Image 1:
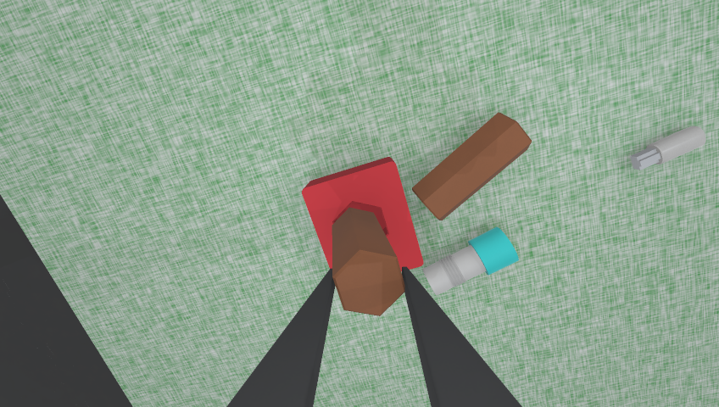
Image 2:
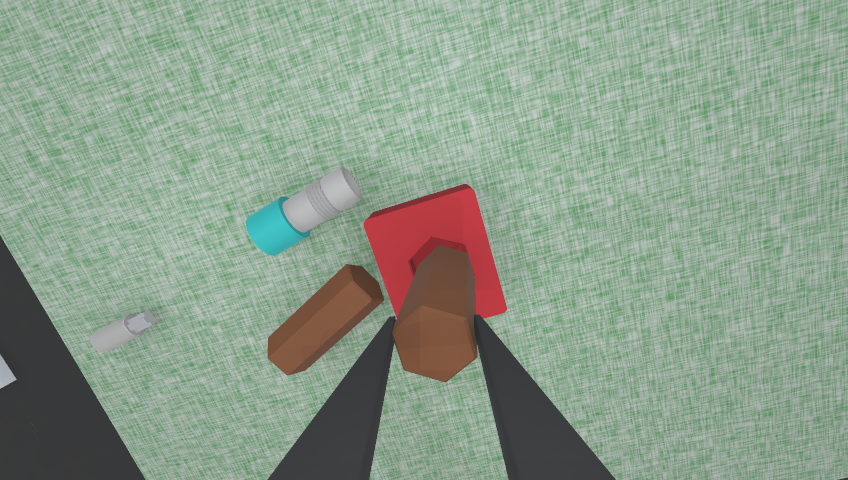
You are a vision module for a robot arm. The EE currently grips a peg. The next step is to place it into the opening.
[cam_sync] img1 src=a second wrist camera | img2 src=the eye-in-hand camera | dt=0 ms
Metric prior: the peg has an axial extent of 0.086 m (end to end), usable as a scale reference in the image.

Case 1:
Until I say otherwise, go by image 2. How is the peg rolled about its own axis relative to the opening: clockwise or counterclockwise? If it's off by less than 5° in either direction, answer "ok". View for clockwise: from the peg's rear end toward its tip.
ok
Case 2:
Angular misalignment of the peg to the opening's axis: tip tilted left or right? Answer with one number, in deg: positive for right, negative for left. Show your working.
Tip at (447, 271)
50 mm back along its center line: (440, 306)
If it were straight, that would be at (451, 303)
The difference has a component of 10.7 px left
At about 1.96 px/mm, that's 10.7 / 1.96 = 5.5 mm
Its rear end leans asin(5.5 / 50) = 6° that way, so its tip points right
Final answer: 6
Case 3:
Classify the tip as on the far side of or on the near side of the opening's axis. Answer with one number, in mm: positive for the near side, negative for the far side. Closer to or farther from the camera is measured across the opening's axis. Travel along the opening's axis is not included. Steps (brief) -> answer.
Image 2: tip at (447, 271), opening at (441, 268)
Image 1: tip at (356, 229), opening at (360, 227)
Let g be the gap along the axis, d the offset away from image 2's camera, and s the offset to the right in image 2
s ≈ 3.6 mm
In image 2 it looks 1.9 mm out along the axis: 0.32 g + 0.95 d - 0.02 s = 1.9
In image 1 it looks 1.5 mm out along the axis: 0.34 g - 0.93 d + 0.13 s = 1.5
Solving: g = 4.5 mm, d = 0.5 mm
Final answer: -0.5
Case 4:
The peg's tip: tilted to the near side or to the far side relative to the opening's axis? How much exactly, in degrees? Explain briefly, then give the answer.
Tip at (447, 271)
50 mm back along its center line: (440, 306)
If it were straight, that would be at (451, 303)
The difference has a component of 2.3 px to the far side
At about 1.81 px/mm, that's 2.3 / 1.81 = 1.3 mm
Its rear end leans asin(1.3 / 50) = 1° that way, so its tip points to the near side
Final answer: 1° to the near side
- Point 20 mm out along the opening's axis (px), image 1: (360, 237)
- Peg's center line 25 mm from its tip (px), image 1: (359, 241)
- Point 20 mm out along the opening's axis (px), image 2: (442, 279)
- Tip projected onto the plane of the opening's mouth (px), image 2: (446, 269)
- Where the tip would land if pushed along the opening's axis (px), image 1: (356, 227)
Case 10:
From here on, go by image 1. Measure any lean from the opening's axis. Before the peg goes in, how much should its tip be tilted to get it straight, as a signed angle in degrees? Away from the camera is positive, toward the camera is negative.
-2°
